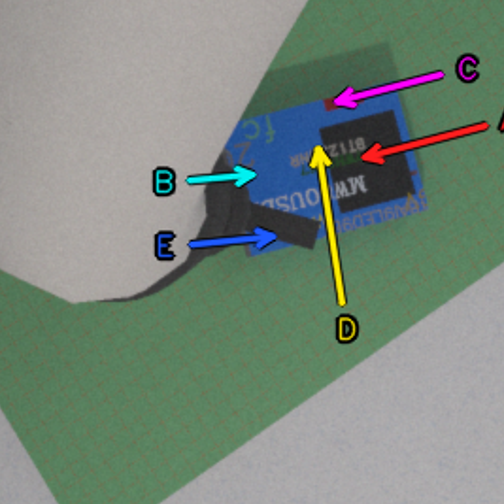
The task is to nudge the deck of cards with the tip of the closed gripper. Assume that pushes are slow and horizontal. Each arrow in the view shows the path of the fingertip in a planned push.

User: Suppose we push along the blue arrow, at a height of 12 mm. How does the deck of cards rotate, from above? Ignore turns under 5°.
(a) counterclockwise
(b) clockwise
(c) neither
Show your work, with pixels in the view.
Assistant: The push goes from (191, 244) to (272, 236).
In the view, it goes mostly right.
The center of mass is at (321, 168).
The push's line passes below the center of mass.
Pushing right, below the center of mass, turns it counterclockwise.
Answer: a
